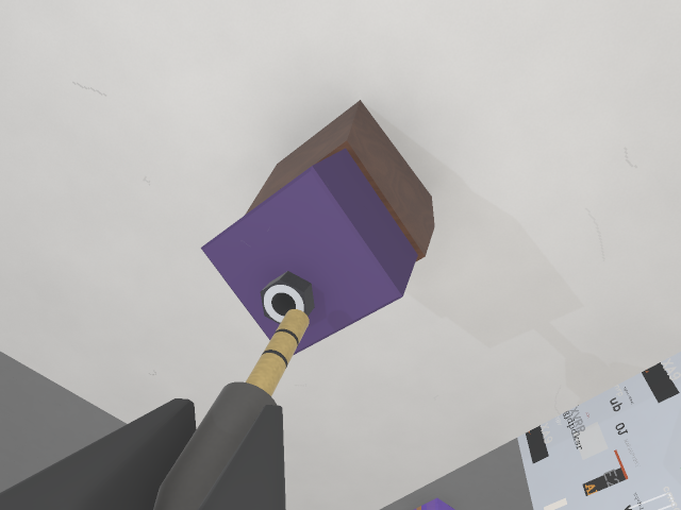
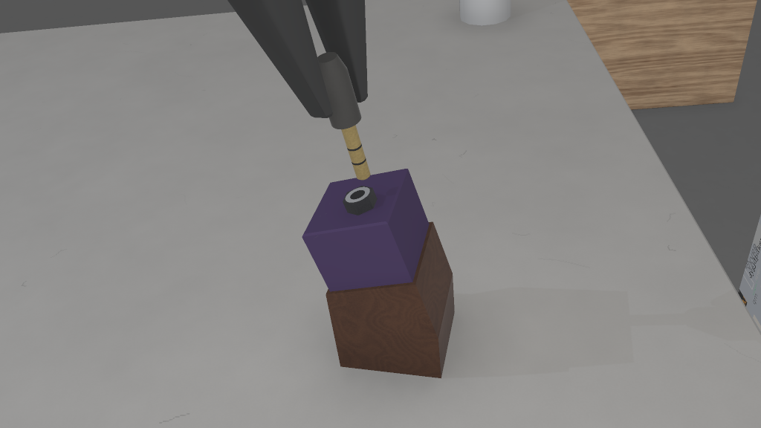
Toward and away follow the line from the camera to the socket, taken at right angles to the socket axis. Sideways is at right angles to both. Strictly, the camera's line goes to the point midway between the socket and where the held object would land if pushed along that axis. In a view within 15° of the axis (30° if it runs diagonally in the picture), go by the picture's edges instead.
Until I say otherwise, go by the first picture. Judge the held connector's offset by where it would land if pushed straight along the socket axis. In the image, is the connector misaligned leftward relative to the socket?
No

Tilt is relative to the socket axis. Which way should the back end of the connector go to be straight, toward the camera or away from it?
Toward the camera, by 8°.

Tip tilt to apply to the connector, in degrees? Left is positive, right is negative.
-6°

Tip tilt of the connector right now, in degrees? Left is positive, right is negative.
+6°

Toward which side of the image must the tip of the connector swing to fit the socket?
Right
